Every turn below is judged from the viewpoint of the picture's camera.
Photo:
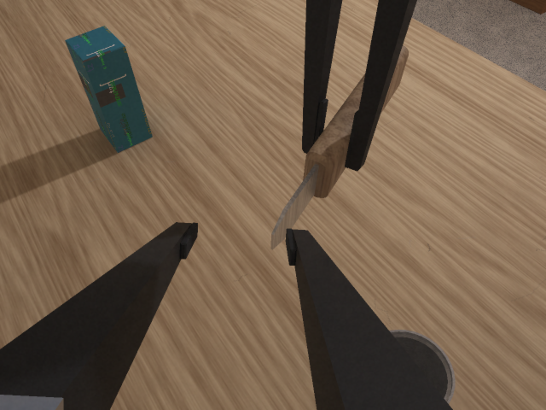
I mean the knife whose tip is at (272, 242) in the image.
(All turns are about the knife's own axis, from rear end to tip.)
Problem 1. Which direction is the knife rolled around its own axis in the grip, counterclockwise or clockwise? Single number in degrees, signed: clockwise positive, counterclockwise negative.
+7
